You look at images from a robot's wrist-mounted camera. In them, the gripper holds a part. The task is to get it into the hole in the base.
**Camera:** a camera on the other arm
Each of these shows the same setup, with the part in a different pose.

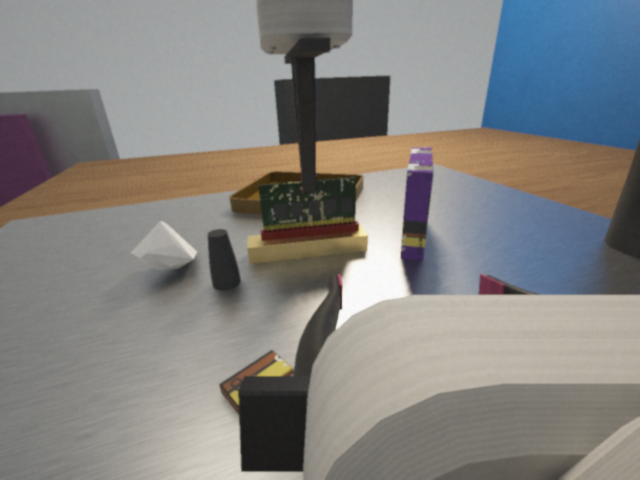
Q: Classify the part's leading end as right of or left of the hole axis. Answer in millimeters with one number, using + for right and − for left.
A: 0.0
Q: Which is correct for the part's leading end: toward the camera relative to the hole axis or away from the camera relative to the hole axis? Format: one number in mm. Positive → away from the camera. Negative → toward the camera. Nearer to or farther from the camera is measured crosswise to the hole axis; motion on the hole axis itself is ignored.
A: 0.0
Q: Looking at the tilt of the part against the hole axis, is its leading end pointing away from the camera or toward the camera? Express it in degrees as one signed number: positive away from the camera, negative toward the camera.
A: 0

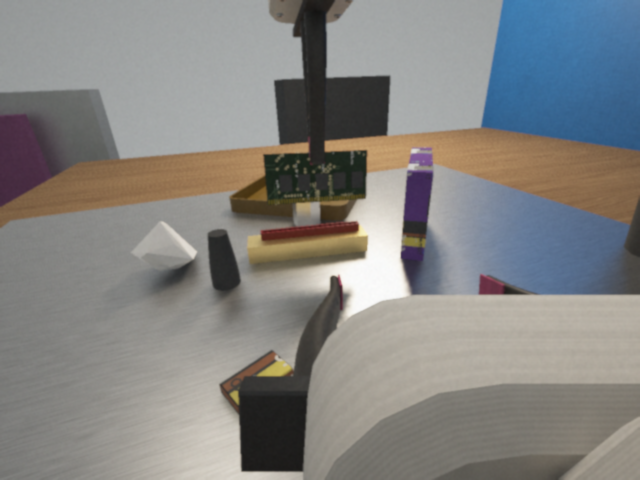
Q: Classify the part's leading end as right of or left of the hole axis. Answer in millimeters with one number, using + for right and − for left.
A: +6.9
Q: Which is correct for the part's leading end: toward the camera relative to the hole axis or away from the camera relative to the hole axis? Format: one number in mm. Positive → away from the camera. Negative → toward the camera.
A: -8.2
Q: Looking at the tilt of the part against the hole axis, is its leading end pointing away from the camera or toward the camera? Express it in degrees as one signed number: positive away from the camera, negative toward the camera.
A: -5

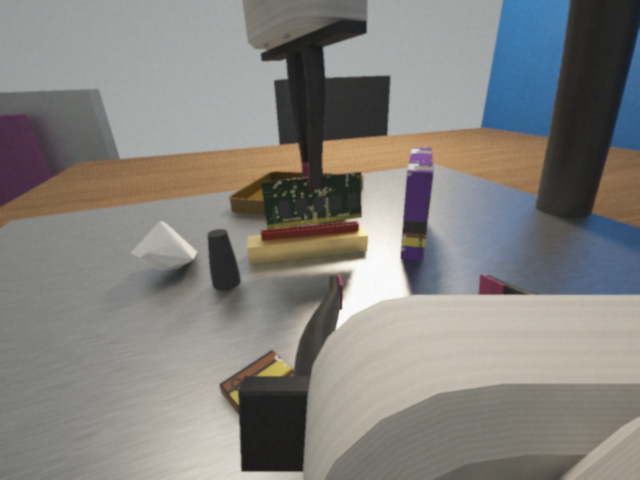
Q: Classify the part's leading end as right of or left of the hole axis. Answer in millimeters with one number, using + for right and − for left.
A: +4.3
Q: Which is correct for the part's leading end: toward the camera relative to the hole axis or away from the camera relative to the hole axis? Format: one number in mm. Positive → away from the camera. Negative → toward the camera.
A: -7.5
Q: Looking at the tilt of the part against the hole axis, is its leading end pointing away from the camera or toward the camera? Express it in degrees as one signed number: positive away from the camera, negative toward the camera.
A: -2

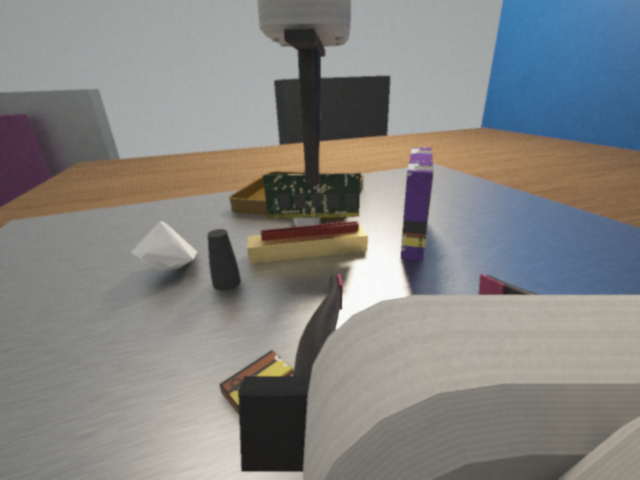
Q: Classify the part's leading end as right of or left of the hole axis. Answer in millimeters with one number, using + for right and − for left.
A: +2.9
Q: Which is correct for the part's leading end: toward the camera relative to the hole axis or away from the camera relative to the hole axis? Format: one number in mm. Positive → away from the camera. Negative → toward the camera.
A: +5.7
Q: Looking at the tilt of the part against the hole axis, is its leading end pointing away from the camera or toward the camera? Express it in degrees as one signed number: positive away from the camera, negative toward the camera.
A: +3
